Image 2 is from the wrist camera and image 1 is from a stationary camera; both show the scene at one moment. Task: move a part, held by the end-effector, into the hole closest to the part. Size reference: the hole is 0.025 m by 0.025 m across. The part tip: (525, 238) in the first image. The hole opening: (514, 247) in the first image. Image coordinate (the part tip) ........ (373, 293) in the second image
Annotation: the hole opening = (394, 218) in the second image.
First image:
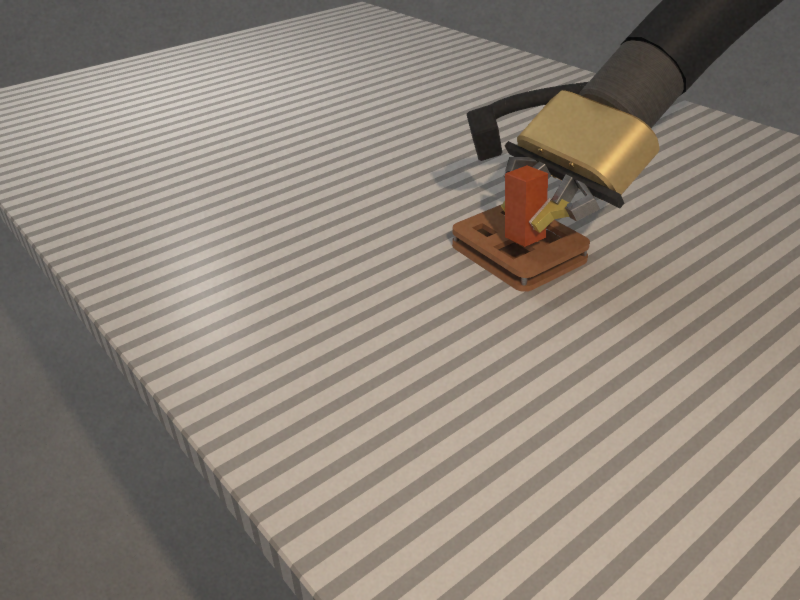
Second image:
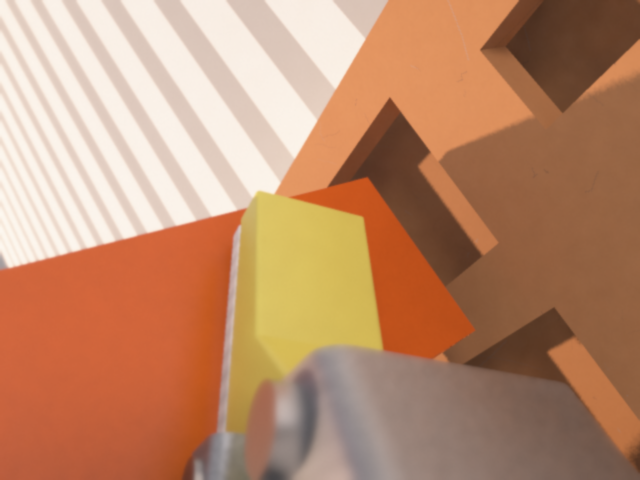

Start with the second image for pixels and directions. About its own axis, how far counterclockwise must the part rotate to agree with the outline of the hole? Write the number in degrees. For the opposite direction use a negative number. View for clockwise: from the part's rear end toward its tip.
0
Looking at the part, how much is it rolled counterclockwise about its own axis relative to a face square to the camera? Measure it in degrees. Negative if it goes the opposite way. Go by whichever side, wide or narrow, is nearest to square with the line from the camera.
13
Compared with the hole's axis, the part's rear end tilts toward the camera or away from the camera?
toward
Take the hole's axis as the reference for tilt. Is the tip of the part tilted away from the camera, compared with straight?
Yes
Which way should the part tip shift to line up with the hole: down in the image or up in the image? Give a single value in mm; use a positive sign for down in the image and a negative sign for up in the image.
-9
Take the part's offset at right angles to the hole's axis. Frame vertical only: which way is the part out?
Toward the bottom
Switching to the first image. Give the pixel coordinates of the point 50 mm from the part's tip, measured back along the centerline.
(526, 181)
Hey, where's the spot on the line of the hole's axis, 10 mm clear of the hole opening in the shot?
(515, 237)
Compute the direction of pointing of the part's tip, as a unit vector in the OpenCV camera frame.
[0.07, 0.85, 0.52]
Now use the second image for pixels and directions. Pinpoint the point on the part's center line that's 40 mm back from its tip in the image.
(102, 416)
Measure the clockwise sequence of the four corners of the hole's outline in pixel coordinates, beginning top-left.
(389, 96), (498, 242), (399, 324), (318, 200)
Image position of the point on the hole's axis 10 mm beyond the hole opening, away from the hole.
(345, 236)
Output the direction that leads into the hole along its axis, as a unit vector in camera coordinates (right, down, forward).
[0.76, -0.27, 0.59]
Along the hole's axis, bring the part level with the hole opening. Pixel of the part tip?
(412, 275)
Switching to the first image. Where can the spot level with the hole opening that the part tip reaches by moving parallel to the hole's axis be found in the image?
(524, 246)
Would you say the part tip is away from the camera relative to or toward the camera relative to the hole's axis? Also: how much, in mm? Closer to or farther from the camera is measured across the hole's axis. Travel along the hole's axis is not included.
away, 3 mm
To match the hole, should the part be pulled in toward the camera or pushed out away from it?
Pulled in
